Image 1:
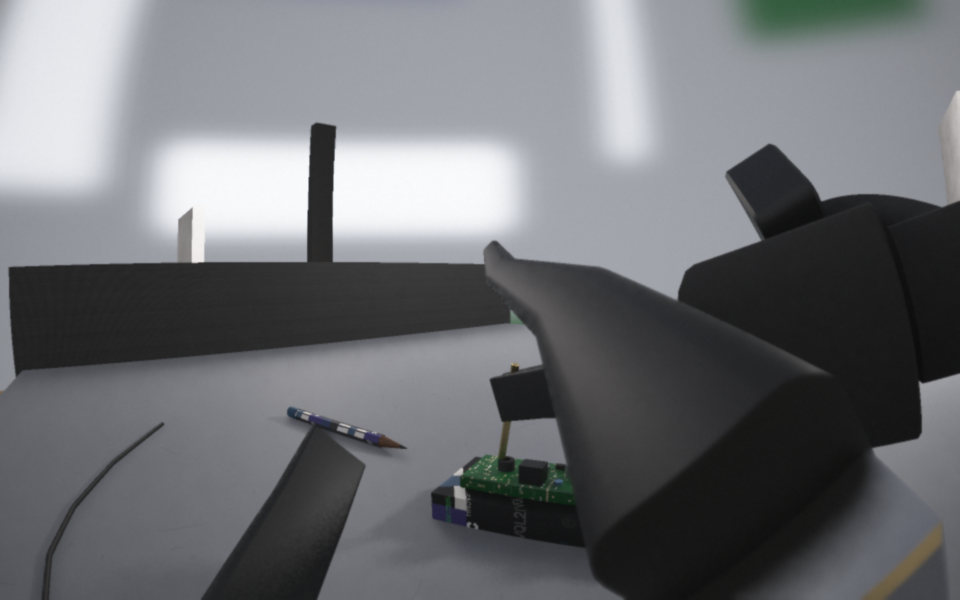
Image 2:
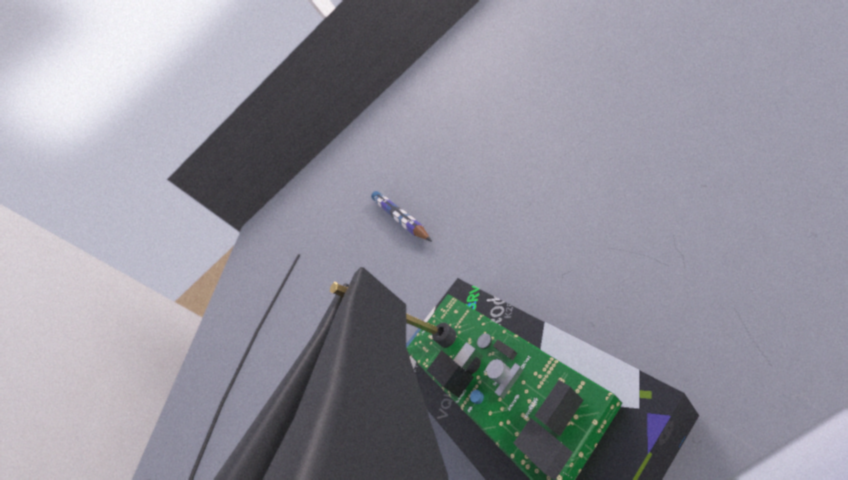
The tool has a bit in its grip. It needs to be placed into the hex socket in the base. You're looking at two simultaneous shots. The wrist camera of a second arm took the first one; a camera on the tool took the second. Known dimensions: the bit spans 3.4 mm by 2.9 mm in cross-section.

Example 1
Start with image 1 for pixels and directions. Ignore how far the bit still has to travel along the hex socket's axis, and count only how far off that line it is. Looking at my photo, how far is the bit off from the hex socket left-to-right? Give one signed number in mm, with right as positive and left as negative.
-2.2 mm

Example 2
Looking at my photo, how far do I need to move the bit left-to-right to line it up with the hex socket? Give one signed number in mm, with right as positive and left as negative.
+2.2 mm

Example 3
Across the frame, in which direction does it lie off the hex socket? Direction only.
left

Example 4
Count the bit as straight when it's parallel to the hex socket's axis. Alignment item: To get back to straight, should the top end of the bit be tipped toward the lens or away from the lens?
The top end should be tipped 14.0° away from the lens.

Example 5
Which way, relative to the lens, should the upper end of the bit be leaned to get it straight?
Away from the lens

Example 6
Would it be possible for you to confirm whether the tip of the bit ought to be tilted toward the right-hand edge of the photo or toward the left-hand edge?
It ought to be tilted toward the right-hand edge.

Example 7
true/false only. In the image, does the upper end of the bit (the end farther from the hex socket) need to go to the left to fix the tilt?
true
